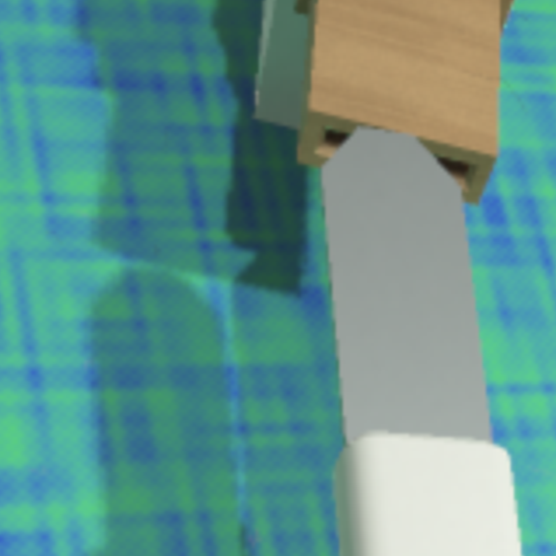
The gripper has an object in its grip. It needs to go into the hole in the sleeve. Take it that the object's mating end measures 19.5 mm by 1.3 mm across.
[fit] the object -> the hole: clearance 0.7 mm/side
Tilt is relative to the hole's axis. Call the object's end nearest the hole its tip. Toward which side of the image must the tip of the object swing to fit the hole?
Right

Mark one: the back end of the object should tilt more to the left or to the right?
left

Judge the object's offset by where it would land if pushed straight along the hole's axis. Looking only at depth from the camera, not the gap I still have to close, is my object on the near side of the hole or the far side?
It's on the near side.

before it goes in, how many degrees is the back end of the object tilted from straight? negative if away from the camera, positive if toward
-3°

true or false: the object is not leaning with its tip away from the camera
true

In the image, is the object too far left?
Yes

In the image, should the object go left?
No
